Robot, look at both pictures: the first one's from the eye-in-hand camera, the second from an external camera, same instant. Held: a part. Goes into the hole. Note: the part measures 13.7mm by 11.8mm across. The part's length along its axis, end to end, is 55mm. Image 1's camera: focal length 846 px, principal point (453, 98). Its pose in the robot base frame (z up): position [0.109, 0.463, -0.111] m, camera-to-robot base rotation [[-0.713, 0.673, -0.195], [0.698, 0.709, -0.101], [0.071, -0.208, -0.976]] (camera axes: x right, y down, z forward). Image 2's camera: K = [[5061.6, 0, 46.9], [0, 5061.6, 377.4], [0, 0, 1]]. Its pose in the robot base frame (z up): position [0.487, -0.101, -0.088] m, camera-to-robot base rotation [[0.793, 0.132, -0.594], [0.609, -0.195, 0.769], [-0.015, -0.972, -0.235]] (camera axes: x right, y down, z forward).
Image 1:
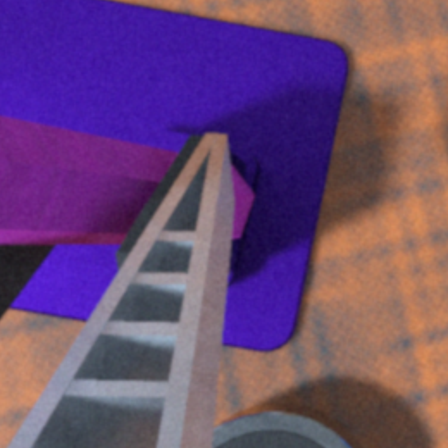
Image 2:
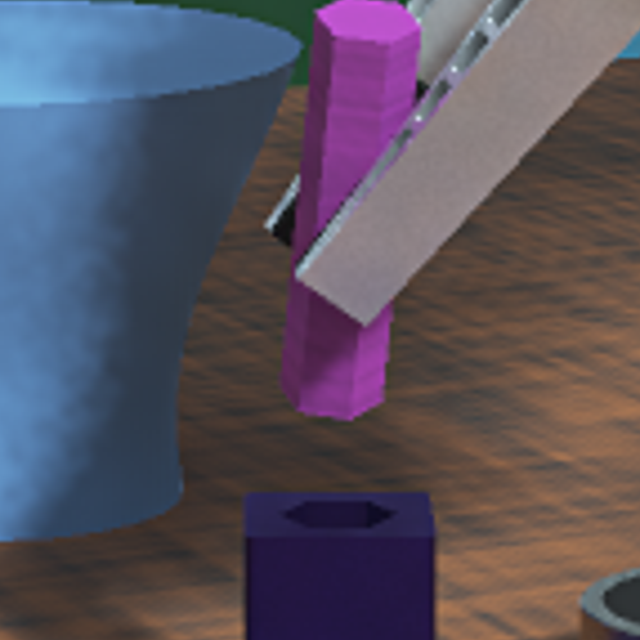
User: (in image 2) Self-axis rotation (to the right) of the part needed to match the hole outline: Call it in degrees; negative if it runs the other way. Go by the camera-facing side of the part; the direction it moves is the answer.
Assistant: 9
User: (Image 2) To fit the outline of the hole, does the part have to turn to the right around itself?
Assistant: yes
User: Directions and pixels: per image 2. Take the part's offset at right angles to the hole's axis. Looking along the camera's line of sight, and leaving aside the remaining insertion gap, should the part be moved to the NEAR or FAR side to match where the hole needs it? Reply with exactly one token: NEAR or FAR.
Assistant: NEAR
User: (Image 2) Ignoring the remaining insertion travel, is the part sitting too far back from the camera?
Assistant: Yes.
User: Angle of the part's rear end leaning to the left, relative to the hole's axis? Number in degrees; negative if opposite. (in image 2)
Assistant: -5
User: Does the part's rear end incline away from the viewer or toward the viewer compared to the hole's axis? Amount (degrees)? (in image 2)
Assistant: 16 degrees toward
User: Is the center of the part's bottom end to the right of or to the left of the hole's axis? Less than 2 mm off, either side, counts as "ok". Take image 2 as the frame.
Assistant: ok
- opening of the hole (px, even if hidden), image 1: (142, 198)
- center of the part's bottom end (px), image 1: (215, 204)
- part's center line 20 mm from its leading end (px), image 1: (141, 196)
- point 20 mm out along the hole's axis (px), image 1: (103, 185)
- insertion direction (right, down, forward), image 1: [-0.07, 0.21, 0.98]
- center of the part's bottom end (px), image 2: (330, 394)
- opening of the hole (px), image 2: (338, 514)
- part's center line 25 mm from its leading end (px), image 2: (347, 227)
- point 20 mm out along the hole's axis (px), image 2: (338, 363)
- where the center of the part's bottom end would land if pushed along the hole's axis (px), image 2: (330, 484)
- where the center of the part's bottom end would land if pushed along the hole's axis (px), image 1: (229, 210)
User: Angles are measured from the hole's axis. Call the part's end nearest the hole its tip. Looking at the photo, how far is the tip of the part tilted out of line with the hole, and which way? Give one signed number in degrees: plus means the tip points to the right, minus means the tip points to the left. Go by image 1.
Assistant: 17°
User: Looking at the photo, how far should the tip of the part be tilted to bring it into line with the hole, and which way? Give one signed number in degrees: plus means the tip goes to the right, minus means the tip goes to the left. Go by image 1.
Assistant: -17°
